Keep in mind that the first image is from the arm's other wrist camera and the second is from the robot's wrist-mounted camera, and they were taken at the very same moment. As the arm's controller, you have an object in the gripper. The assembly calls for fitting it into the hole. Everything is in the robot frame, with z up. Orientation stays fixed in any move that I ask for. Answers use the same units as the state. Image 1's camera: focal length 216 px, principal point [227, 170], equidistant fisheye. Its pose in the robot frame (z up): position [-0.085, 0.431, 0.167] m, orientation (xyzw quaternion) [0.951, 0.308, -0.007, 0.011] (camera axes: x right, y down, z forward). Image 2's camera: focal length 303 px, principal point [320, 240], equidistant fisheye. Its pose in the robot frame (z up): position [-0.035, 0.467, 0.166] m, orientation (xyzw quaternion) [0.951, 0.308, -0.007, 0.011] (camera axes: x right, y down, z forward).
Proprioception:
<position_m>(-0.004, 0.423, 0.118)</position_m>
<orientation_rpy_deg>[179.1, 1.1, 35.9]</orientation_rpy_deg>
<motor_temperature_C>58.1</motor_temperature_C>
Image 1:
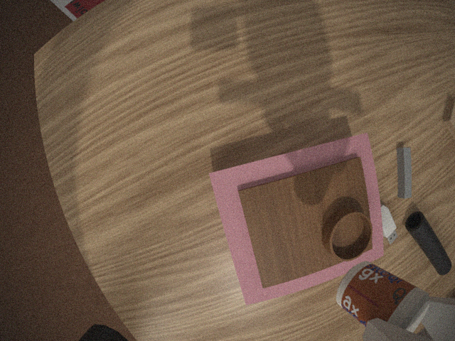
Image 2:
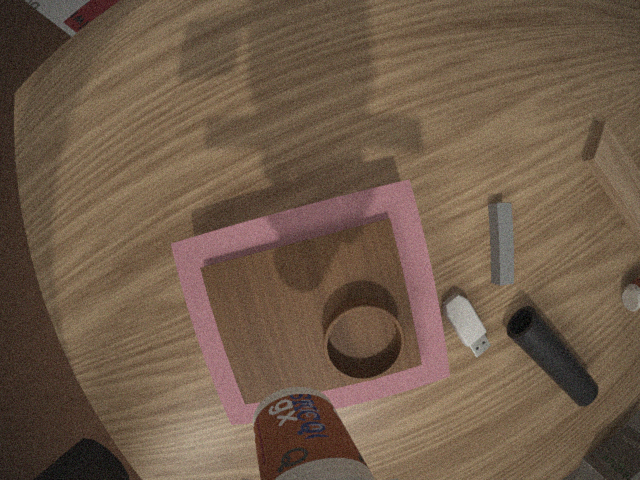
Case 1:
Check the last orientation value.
[179.1, 1.1, 35.9]
